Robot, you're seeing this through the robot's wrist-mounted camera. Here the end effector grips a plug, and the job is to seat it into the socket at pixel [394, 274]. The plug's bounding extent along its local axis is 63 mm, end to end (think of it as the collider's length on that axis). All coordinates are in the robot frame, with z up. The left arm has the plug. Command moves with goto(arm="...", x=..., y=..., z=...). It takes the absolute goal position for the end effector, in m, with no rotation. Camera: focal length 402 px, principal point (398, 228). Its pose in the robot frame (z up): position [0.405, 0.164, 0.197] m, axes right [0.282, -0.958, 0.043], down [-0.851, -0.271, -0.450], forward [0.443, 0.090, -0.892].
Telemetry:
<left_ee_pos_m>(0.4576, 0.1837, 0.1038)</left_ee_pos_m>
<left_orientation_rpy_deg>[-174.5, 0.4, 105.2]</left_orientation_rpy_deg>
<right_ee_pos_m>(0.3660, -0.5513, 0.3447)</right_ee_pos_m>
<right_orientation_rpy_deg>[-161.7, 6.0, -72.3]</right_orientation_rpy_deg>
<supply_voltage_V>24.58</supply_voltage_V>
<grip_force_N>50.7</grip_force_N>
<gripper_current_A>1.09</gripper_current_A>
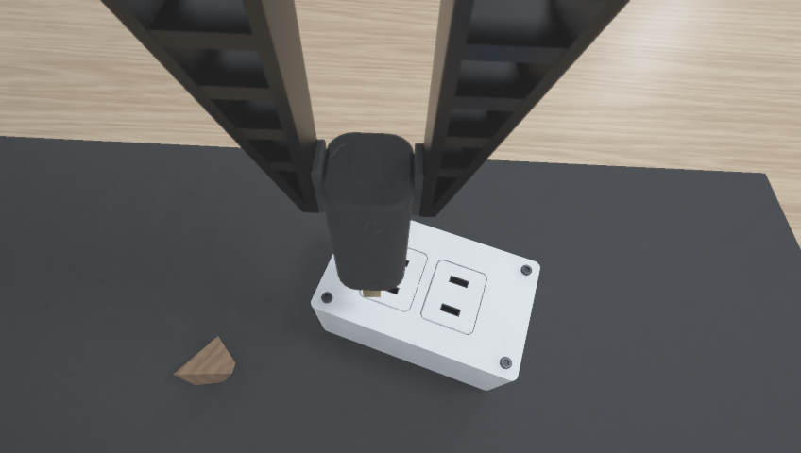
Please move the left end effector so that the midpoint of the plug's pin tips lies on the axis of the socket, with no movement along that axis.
goto(arm="left", x=0.4675, y=0.1779, z=0.1038)
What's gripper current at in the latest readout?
1.09 A
